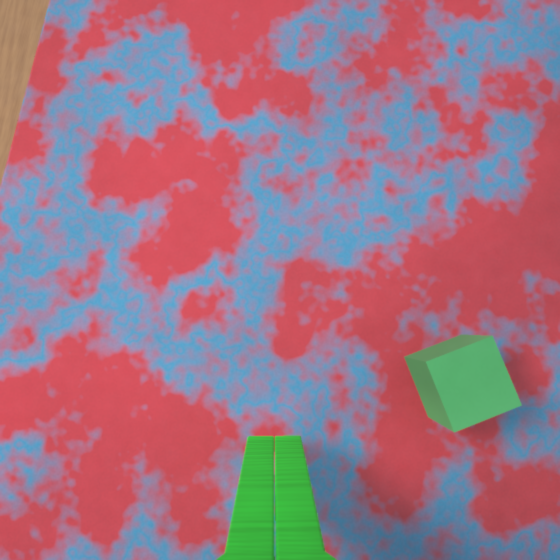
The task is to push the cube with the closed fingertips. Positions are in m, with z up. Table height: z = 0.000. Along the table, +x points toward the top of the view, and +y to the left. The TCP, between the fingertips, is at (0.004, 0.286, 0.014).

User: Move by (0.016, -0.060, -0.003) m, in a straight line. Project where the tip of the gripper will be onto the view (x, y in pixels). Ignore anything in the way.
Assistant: (464, 411)

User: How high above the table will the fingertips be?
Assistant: 0.011 m

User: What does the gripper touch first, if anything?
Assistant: The cube
